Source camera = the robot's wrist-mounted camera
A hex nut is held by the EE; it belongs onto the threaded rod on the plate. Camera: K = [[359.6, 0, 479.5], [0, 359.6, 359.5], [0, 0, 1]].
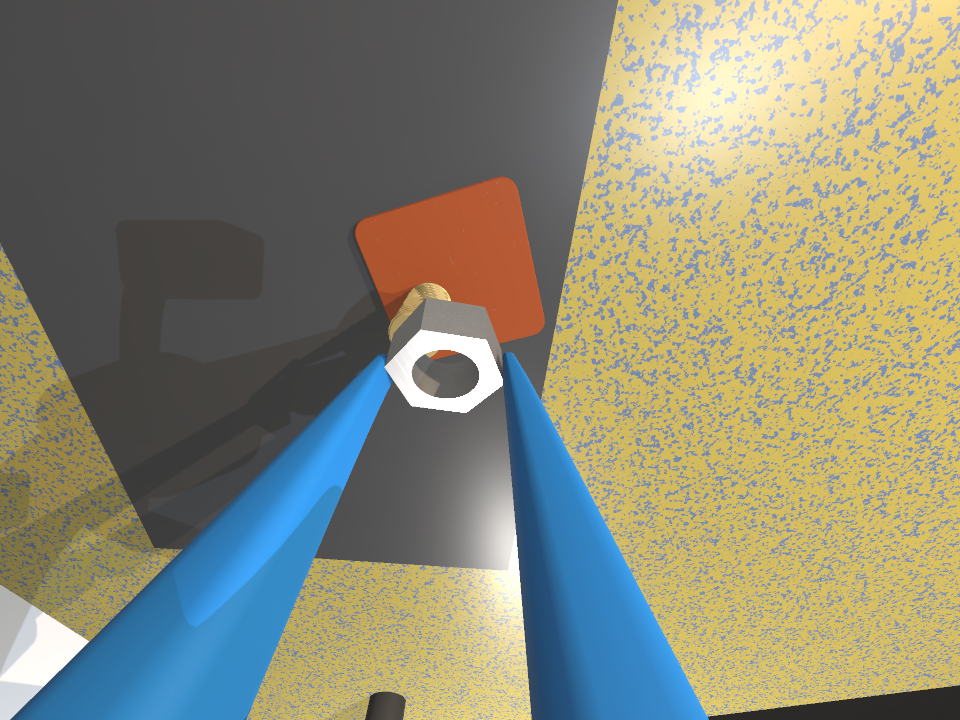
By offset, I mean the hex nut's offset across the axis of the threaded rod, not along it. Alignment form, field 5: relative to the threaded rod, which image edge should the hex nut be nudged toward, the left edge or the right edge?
Left edge

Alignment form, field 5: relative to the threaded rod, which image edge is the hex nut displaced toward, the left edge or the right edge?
Right edge

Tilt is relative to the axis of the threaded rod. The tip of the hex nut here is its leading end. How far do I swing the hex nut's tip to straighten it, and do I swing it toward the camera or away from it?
13.0°, away from the camera

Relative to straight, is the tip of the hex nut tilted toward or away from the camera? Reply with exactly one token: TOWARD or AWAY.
TOWARD

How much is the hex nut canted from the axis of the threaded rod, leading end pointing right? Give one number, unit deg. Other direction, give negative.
-6.1

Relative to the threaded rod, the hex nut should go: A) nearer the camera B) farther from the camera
B

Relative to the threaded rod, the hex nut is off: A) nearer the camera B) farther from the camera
A
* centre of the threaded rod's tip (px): (415, 336)
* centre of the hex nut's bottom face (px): (448, 341)
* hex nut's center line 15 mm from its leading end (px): (446, 365)
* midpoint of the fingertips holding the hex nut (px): (446, 366)
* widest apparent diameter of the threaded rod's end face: 52 px
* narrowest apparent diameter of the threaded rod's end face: 46 px
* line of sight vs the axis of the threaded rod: 25.6 deg
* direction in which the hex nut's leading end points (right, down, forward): [-0.01, -0.66, 0.75]
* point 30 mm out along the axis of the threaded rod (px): (401, 370)
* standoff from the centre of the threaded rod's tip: 5.4 mm
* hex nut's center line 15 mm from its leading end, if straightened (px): (445, 357)
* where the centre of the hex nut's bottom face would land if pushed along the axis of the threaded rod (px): (449, 335)
